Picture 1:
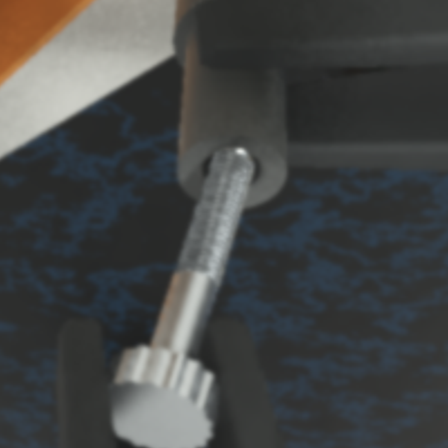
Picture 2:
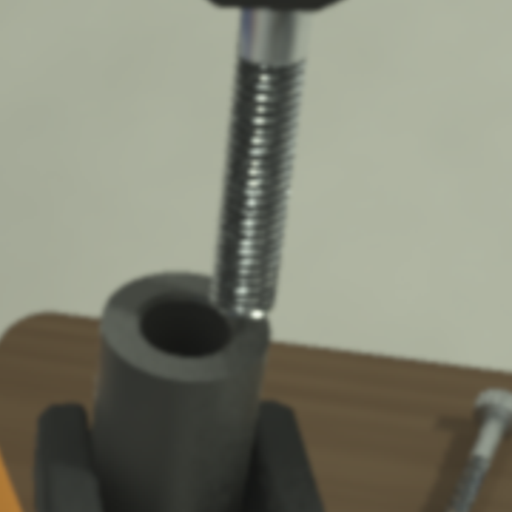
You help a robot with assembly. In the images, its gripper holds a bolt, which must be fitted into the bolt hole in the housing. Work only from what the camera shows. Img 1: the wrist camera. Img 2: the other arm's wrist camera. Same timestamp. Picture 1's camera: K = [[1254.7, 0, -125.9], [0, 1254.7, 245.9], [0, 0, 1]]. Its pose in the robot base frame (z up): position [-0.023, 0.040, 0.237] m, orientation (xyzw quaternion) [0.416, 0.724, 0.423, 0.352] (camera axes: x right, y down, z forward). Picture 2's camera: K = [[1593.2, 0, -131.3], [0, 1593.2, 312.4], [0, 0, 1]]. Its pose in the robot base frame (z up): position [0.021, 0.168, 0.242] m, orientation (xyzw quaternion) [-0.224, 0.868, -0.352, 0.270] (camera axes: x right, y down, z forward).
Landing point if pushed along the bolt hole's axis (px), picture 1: [233, 149]
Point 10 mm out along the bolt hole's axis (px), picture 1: [228, 249]
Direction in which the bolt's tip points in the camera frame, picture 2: [0.01, 0.87, 0.50]
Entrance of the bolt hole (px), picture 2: [185, 324]
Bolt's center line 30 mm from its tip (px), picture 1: [154, 411]
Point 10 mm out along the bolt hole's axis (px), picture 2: [203, 192]
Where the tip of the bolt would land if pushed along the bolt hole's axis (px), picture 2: [238, 324]
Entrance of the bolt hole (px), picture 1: [231, 173]
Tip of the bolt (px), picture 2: [242, 303]
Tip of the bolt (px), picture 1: [233, 162]
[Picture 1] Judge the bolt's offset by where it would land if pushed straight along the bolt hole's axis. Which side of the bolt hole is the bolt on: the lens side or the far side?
the lens side
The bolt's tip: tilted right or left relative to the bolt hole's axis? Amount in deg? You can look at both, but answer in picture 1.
Right, 11°
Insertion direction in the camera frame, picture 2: [0.03, 0.76, 0.65]
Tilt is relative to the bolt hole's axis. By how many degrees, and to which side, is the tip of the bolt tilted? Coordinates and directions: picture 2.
2° to the right
